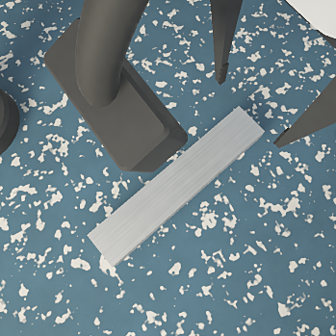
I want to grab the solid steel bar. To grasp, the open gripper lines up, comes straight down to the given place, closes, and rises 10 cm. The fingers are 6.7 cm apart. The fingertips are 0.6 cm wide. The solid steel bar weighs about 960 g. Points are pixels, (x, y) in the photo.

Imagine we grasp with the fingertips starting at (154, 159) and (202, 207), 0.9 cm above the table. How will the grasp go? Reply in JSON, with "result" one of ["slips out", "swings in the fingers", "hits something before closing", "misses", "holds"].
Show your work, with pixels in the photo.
Way in: clear.
The fingers overlap it by 0.9 cm from their tips.
Width at the pads: 3.6 cm
Once gripped, the pads press on it head-on.
Weight: about 960 g
Center of mass: (180, 182), 0.2 cm horizontally from the middle of where it's gripped
The pads can hold that.
Answer: {"result": "holds"}
